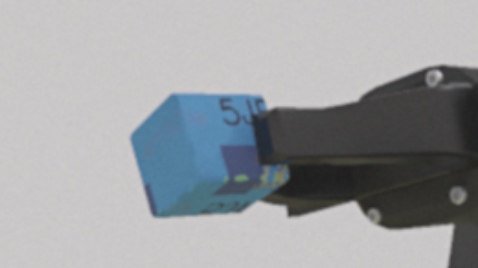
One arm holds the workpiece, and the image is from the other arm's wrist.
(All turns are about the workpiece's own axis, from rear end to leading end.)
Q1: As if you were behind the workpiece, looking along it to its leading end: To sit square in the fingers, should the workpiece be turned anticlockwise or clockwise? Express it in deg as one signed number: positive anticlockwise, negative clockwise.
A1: 12
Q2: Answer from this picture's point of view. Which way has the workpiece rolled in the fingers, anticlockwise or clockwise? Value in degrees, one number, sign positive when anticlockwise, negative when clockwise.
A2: 12
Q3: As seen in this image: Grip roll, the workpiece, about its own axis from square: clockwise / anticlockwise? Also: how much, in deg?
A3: anticlockwise, 12°
